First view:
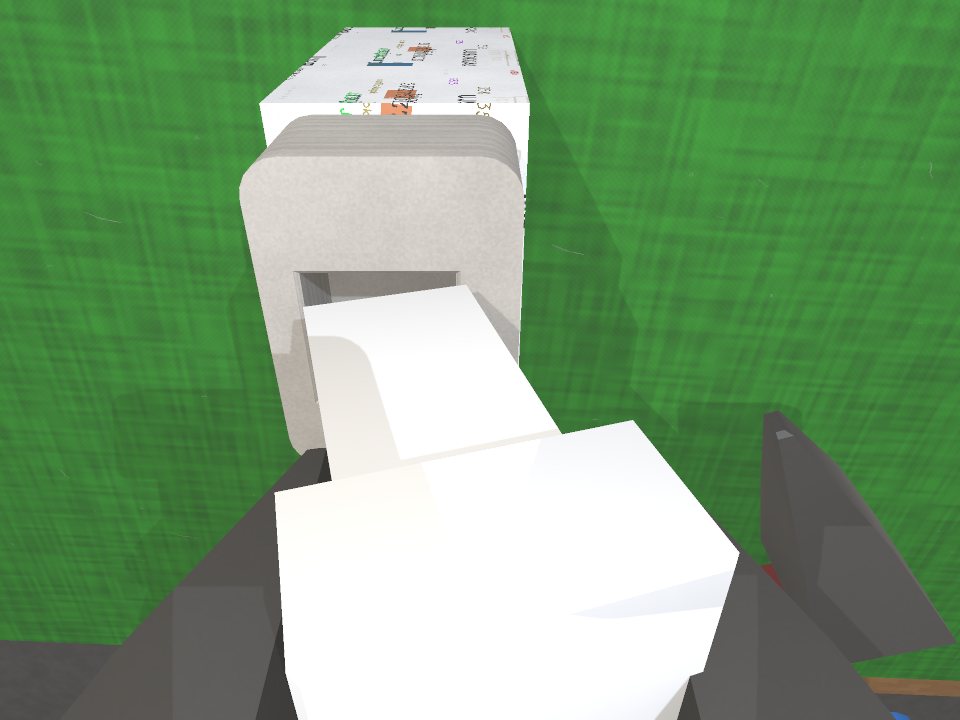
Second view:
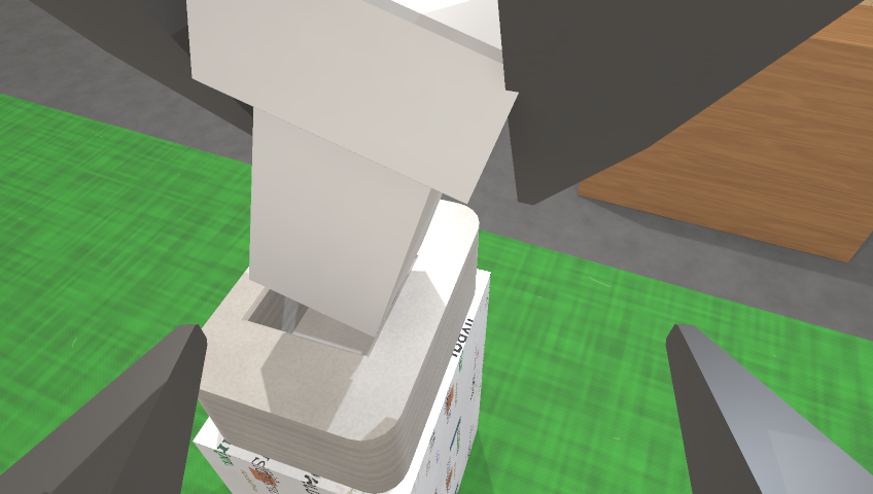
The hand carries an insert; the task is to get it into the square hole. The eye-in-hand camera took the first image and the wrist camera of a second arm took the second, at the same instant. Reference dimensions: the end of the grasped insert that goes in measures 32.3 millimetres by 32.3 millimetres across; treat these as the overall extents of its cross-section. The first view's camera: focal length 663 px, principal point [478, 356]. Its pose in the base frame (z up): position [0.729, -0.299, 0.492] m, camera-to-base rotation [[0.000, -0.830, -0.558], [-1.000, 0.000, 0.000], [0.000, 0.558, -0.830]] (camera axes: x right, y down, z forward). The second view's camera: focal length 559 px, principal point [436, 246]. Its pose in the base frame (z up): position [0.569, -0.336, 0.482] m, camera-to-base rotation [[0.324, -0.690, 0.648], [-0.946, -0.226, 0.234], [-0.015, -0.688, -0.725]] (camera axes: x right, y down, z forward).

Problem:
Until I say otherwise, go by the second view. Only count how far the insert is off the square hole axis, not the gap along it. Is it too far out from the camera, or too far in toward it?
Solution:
Too far in toward the camera, 1.1 mm.
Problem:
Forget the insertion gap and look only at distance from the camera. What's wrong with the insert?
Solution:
Too close to the camera.
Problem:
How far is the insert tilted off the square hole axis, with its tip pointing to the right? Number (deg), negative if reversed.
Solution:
-14
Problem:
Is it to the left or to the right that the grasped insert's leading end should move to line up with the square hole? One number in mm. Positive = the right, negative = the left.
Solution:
-3.3
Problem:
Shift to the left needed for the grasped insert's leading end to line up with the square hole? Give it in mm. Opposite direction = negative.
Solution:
3.3
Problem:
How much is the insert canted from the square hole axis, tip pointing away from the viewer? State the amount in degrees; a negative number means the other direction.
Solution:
9
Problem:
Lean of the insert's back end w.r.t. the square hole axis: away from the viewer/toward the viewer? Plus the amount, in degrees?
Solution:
Toward, 9°
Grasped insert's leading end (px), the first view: [392, 364]
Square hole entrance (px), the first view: [383, 341]
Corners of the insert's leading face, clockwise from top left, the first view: [302, 307], [466, 284], [468, 411], [324, 438]
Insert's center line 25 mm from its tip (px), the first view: [418, 437]
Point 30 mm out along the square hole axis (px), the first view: [363, 429]
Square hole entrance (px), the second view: [334, 286]
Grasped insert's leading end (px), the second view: [341, 260]
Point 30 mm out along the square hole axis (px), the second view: [314, 201]
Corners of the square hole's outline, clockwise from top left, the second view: [308, 230], [414, 256], [365, 353], [246, 318]
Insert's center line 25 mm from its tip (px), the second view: [357, 192]
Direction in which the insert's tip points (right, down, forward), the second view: [-0.27, 0.61, 0.75]
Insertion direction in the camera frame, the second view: [0.02, 0.69, 0.73]
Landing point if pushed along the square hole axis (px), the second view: [347, 286]
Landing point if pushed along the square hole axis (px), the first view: [397, 337]
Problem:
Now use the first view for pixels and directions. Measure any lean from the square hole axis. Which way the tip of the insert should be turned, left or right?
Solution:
It should be turned to the right.
